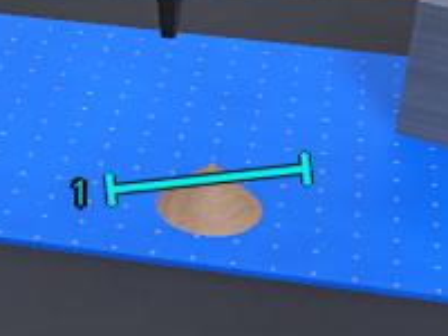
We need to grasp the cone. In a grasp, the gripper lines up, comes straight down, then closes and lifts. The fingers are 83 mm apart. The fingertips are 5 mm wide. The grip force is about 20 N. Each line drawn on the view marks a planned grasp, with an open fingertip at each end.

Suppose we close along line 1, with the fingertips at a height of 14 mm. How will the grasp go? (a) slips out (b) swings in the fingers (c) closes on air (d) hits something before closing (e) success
a
